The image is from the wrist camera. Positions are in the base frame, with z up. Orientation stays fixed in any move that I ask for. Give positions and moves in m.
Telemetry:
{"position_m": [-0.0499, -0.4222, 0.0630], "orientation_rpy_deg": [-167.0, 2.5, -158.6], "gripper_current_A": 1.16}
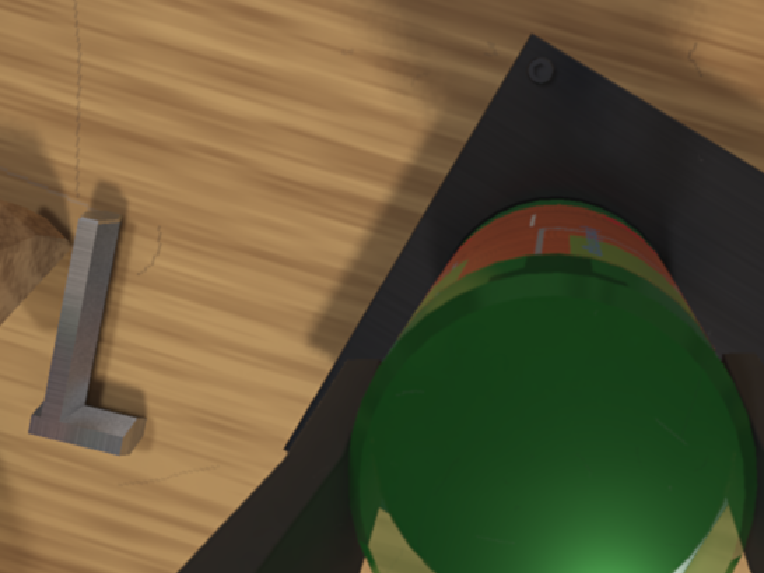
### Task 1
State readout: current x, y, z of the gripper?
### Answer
[-0.0499, -0.4222, 0.0630]
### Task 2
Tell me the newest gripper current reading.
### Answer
1.16 A
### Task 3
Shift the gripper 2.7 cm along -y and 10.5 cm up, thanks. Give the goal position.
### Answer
[-0.0499, -0.4492, 0.1680]
